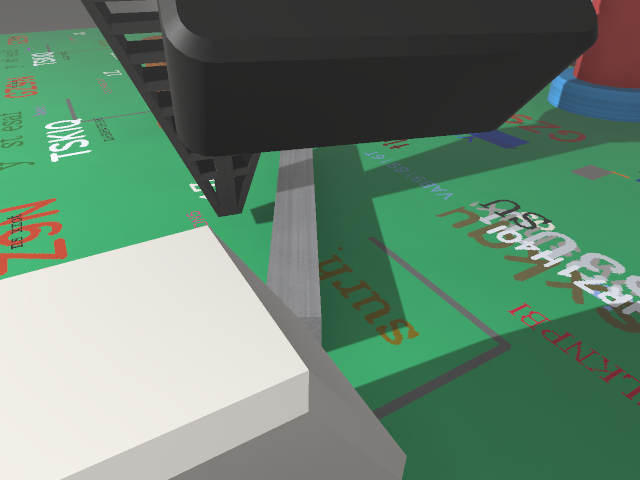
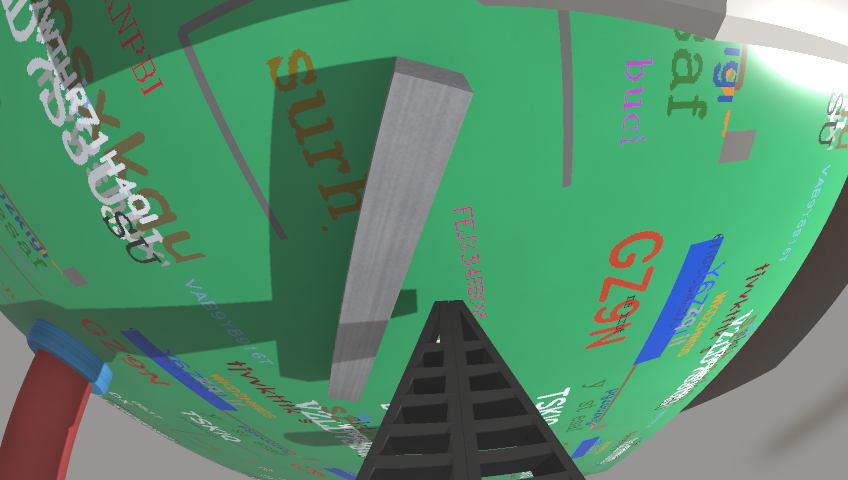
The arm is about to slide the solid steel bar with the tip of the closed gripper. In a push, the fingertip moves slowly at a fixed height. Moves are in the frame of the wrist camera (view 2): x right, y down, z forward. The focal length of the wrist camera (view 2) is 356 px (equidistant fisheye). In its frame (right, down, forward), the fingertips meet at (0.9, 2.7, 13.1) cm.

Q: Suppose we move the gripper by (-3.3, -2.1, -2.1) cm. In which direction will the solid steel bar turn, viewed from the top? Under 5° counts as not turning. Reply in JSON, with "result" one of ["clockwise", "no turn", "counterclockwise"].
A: {"result": "counterclockwise"}

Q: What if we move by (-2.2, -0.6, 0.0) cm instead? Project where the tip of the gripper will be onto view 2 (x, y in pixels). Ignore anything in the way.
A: (387, 297)

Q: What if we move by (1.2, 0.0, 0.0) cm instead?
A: (479, 312)

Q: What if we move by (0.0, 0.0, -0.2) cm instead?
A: (448, 313)
